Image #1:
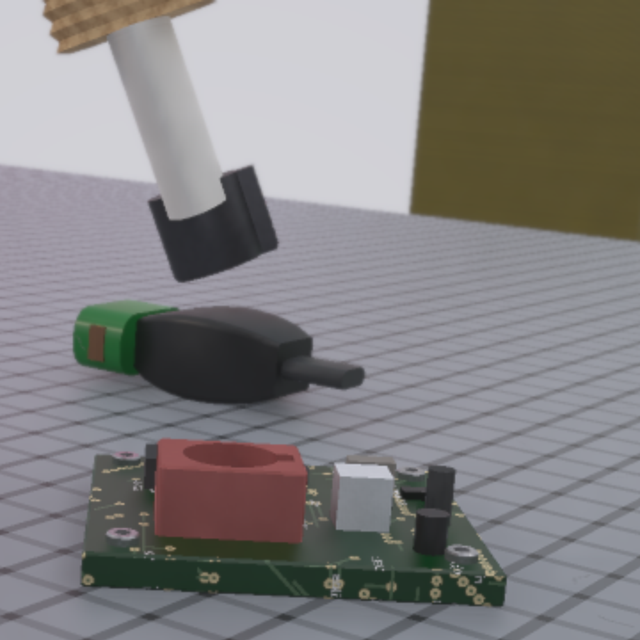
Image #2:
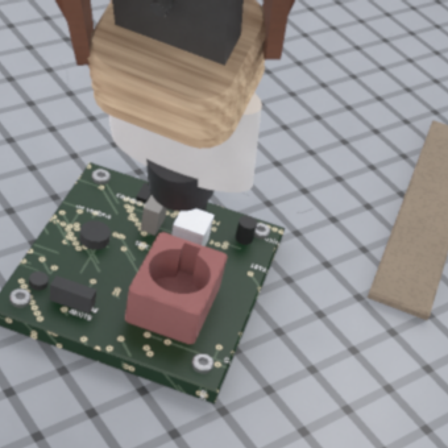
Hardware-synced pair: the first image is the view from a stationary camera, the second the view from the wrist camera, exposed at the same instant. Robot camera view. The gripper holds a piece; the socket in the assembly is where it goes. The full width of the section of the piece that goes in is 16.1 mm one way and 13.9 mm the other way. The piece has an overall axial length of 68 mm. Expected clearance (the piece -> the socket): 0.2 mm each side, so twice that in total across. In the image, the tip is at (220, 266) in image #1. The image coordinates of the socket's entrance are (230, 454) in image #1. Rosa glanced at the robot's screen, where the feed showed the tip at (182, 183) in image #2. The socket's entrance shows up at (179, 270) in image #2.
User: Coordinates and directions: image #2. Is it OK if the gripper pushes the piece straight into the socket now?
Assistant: No. Swing the piece's top 6 degrees right and 22 degrees away from the camera, pivoting on its tip. Turn it 4 degrees counterclockwise, as seen from its top. Shift the piece 3.0 mm right and 2.7 mm away from the camera. Then guide it straight in.
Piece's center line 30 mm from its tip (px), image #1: (152, 66)
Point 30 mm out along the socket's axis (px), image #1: (244, 252)
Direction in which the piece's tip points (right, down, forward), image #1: [0.33, 0.92, 0.20]
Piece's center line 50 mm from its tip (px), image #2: (177, 21)
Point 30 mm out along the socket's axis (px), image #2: (200, 168)
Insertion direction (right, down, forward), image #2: [-0.15, 0.66, 0.74]
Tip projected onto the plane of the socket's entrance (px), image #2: (165, 276)
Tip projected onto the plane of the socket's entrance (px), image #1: (208, 449)
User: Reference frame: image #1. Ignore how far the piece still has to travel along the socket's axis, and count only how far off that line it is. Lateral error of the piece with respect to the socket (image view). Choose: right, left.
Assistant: Left
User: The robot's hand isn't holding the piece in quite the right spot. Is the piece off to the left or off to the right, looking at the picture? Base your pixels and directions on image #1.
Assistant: It's off to the left.
